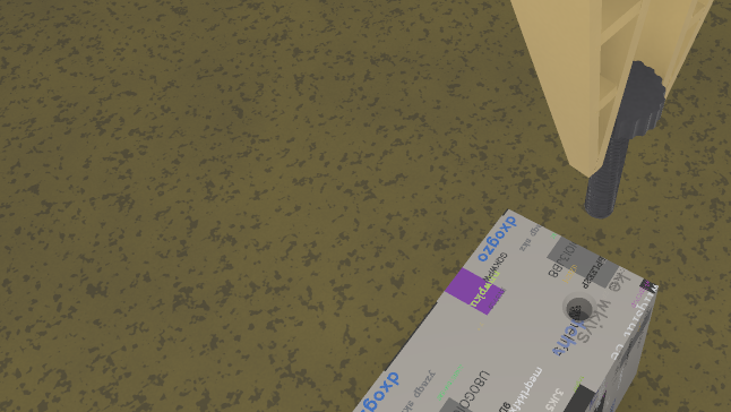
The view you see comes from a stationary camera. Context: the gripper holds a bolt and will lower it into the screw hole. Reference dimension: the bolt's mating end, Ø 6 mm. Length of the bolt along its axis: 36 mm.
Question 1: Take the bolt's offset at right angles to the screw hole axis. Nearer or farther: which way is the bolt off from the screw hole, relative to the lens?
Nearer
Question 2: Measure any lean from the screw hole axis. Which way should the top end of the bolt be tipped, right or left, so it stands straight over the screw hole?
It should be tipped left.
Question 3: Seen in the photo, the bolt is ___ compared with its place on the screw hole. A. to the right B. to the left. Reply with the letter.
A
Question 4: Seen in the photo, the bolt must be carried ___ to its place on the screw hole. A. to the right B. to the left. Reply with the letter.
B
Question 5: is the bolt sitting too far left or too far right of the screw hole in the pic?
too far right
